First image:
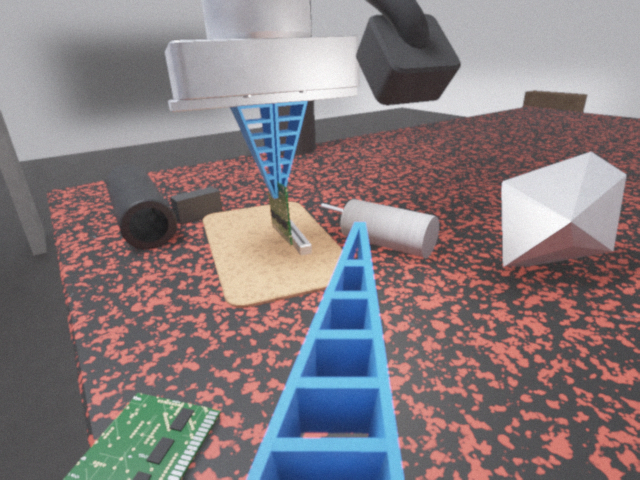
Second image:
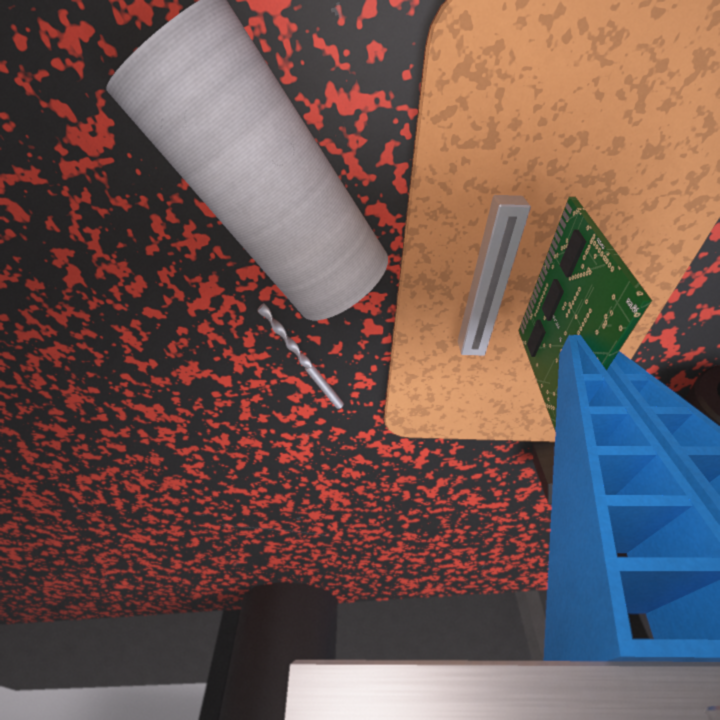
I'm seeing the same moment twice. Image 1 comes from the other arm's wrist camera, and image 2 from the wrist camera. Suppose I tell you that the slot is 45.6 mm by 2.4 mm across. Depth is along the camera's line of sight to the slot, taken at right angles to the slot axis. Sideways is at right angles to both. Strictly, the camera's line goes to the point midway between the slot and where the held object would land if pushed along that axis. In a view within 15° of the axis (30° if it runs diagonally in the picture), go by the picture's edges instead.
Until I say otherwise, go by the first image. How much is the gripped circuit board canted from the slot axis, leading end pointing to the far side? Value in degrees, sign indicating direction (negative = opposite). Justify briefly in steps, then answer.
If it were straight, the gripped circuit board would be seen about 65° from end-on
It's seen about 71° from end-on
Its rear end leans 71 - 65 = 6° to the far side, so its leading end points to the near side
=> -6
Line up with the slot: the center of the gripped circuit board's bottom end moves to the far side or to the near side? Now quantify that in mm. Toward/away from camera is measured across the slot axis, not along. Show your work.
The first image: leading end at (281, 235), slot at (294, 231)
The second image: leading end at (542, 272), slot at (491, 291)
Let g be the gap along the axis, d the offset away from the first image's camera, and s the offset to the right in the first image
s ≈ -9.5 mm
In the first image it looks -2.4 mm out along the axis: 0.91 g + 0.41 d + 0.01 s = -2.4
In the second image it looks 14.4 mm across the axis (right is positive): -0.72 d - 0.69 s = 14.4
Solving: g = 2.4 mm, d = -10.9 mm
=> 10.9 mm to the far side
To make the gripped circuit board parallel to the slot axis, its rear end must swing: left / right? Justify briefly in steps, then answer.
Leading end at (281, 235)
20 mm back along its center line: (278, 208)
If it were straight, that would be at (279, 209)
The difference has a component of 0.9 px left
At about 1.45 px/mm, that's 0.9 / 1.45 = 0.6 mm
Its rear end leans asin(0.6 / 20) = 2° that way, so its leading end points right
=> Right
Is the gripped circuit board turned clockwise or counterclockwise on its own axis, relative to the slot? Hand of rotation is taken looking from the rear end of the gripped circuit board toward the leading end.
Counterclockwise
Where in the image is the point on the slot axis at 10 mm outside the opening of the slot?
(293, 218)
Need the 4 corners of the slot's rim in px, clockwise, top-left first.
(284, 220), (287, 220), (306, 243), (302, 244)
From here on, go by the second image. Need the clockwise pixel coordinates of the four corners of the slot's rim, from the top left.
(508, 216), (517, 216), (478, 349), (471, 349)
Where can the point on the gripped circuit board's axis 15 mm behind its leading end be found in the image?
(559, 307)
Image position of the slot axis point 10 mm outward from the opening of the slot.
(499, 310)
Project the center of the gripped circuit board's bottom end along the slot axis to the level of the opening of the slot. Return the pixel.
(539, 268)
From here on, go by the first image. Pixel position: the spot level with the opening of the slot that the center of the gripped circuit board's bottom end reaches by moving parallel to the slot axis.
(282, 238)
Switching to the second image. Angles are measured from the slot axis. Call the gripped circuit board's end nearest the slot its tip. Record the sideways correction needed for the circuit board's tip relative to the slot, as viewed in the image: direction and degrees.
Left, 3°
